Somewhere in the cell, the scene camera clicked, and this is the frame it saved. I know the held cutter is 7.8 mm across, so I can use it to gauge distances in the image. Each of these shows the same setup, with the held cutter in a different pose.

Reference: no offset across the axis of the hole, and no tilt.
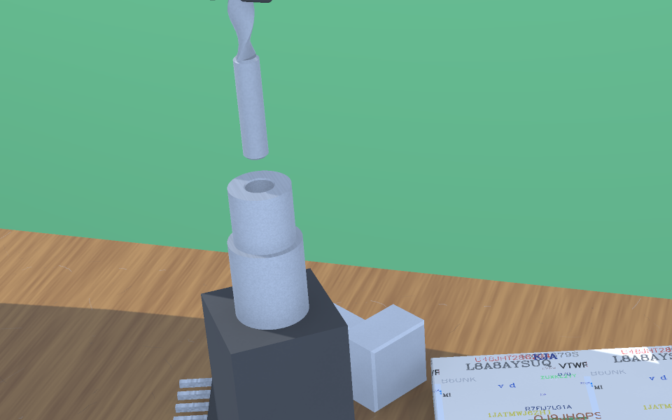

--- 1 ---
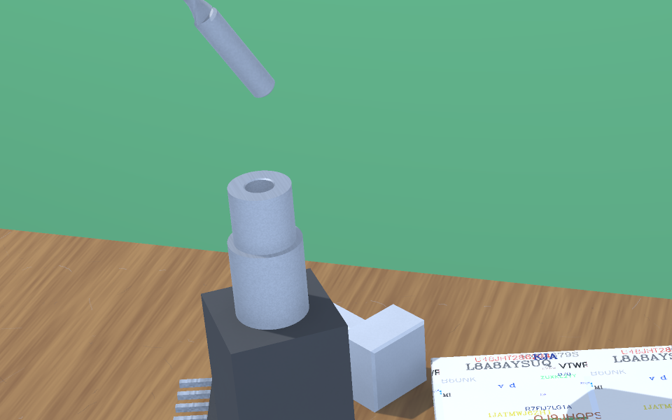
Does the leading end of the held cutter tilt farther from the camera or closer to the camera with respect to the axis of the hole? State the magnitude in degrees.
farther, 14.9°
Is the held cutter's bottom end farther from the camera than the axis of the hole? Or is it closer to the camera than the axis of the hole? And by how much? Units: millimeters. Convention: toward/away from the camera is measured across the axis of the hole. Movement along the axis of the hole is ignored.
farther, 1.6 mm

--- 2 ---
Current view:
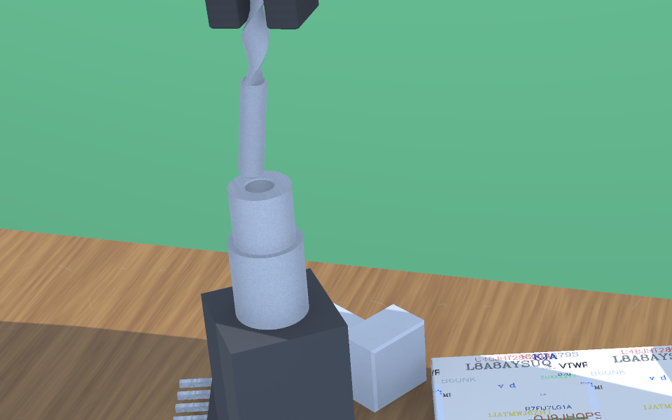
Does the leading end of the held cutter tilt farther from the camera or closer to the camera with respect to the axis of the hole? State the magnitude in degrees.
farther, 8.8°
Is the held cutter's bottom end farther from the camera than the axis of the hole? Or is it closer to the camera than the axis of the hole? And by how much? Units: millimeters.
closer, 5.3 mm

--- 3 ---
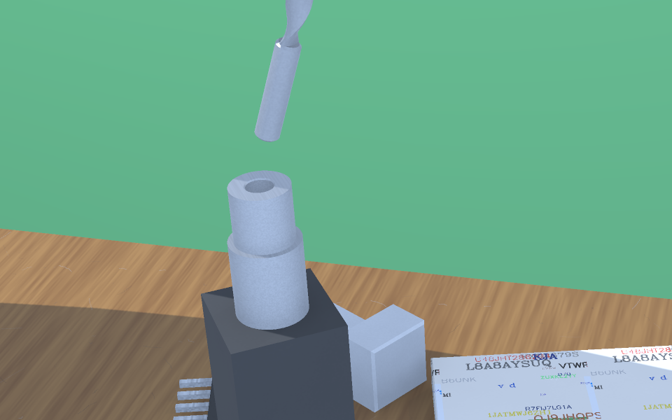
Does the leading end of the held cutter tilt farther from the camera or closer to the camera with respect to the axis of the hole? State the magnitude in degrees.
farther, 7.3°
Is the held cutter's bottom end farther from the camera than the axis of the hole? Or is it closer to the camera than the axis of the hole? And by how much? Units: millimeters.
closer, 1.6 mm

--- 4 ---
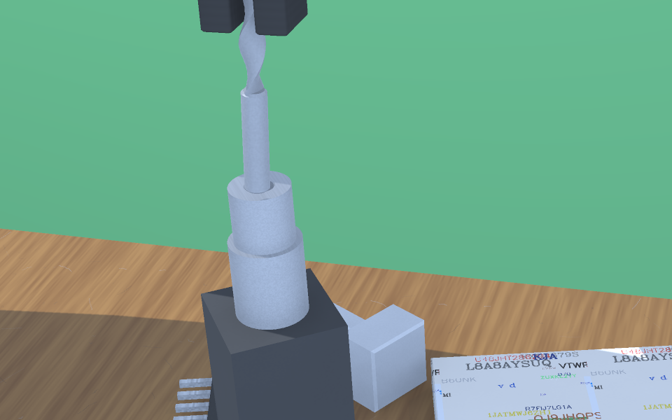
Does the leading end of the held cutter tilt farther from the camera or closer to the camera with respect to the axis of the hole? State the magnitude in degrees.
farther, 1.1°
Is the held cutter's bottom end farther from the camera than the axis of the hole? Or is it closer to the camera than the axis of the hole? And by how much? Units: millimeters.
closer, 11.3 mm

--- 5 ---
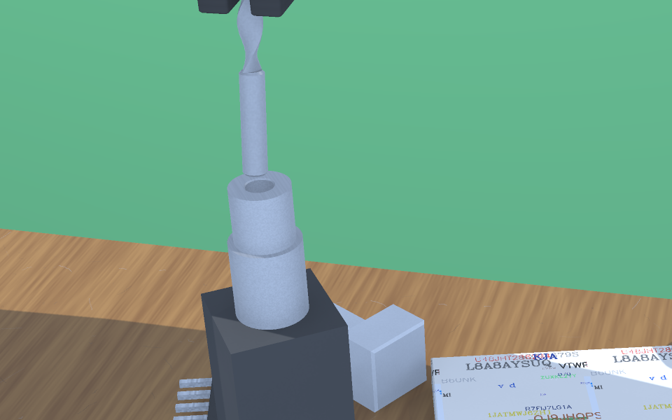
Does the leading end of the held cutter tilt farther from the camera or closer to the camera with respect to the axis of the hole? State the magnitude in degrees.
closer, 8.4°
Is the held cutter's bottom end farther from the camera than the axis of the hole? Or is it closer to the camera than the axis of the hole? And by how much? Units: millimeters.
closer, 1.6 mm
